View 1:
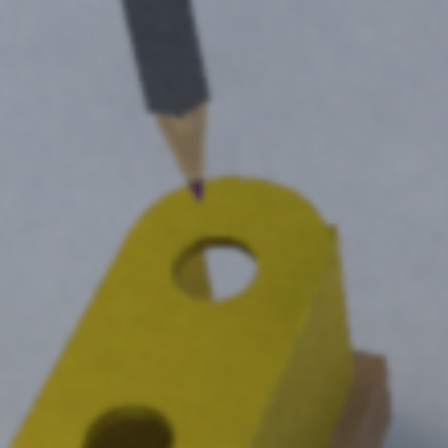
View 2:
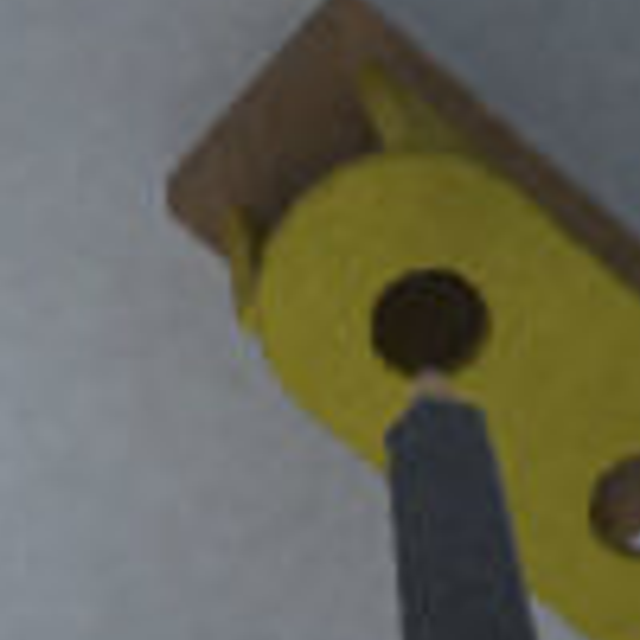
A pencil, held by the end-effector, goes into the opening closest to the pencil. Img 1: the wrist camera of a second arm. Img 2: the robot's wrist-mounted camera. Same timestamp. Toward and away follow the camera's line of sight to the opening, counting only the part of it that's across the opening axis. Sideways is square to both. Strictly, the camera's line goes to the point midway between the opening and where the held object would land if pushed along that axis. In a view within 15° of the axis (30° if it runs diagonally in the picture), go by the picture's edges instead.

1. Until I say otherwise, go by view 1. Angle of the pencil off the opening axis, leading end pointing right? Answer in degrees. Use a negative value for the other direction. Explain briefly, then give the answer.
Leading end at (199, 198)
20 mm back along its center line: (173, 77)
If it were straight, that would be at (176, 85)
The difference has a component of 1.9 px left
At about 8.43 px/mm, that's 1.9 / 8.43 = 0.2 mm
Its back end leans asin(0.2 / 20) = 1° that way, so its leading end points right
Answer: 1

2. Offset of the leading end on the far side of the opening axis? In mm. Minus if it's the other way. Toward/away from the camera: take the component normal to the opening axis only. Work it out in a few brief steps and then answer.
View 1: leading end at (199, 198), opening at (214, 266)
View 2: leading end at (429, 369), opening at (429, 326)
Let g be the gap along the axis, d the offset away from view 1's camera, and s the offset to the right in view 1
s ≈ -0.2 mm
In view 1 it looks 8.7 mm out along the axis: 0.65 g + 0.76 d = 8.7
In view 2 it looks 3.4 mm out along the axis: 0.36 g - 0.52 d - 0.77 s = 3.4
Solving: g = 11.4 mm, d = 1.7 mm
Answer: 1.7

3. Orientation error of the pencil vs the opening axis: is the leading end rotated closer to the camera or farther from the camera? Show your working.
If it were straight, the pencil would be seen about 43° from end-on
It's seen about 48° from end-on
Its back end leans 48 - 43 = 5° farther from the camera, so its leading end points closer to the camera
Answer: Closer
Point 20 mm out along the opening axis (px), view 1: (193, 161)
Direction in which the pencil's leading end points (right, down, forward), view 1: [0.09, 0.77, 0.63]
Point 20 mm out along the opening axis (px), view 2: (464, 406)
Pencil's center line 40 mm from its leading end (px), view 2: (461, 575)
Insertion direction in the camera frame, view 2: [0.02, -0.30, 0.95]
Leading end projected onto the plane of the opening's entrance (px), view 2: (411, 325)
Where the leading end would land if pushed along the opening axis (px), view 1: (211, 257)

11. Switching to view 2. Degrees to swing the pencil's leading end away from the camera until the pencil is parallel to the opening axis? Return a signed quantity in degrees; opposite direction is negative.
-2

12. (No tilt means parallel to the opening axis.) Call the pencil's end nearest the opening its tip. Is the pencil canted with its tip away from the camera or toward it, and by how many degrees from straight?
Tip away from the camera, 2°
